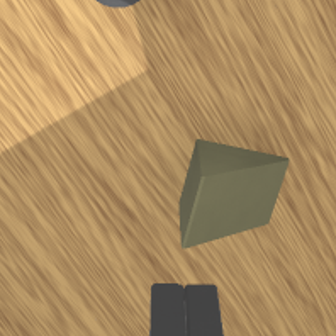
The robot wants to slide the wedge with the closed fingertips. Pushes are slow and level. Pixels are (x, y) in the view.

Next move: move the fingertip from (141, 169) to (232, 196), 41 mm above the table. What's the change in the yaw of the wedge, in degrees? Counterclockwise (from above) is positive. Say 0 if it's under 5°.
-20
